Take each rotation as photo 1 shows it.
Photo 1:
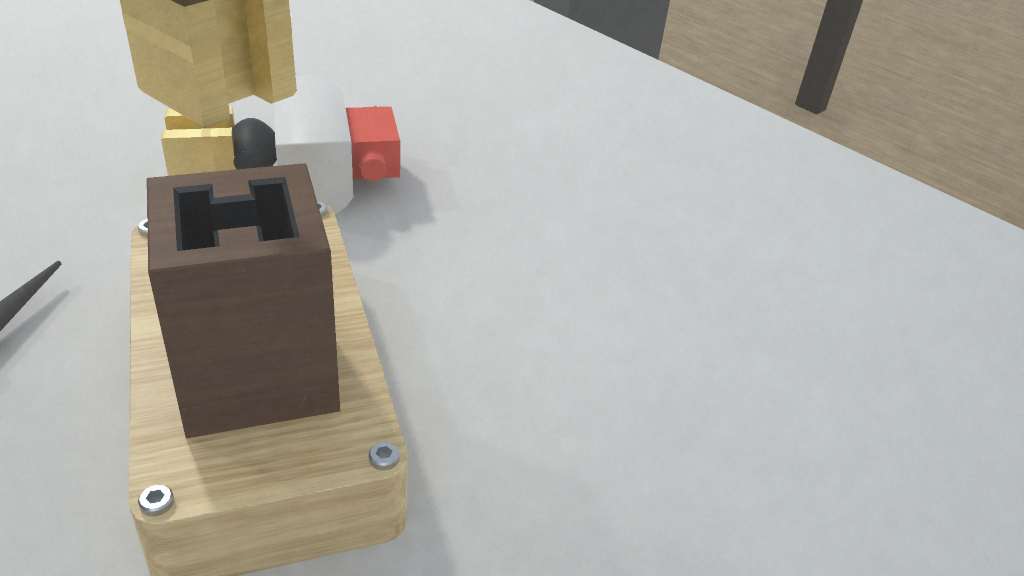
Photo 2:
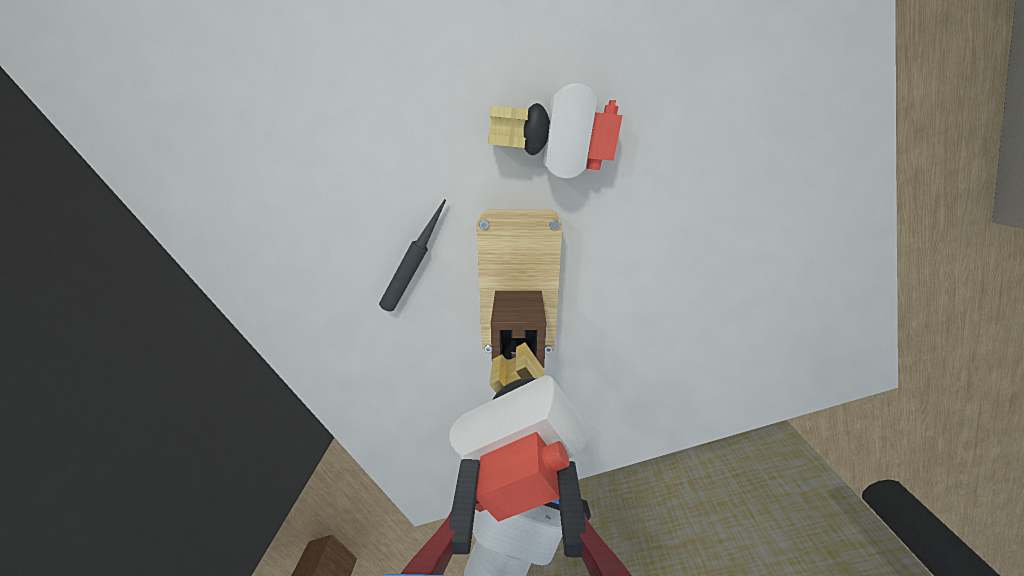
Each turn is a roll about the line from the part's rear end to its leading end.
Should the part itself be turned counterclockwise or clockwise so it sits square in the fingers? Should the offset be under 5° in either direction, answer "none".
clockwise

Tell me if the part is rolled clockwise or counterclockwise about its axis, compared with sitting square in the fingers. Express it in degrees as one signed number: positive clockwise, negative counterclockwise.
-32
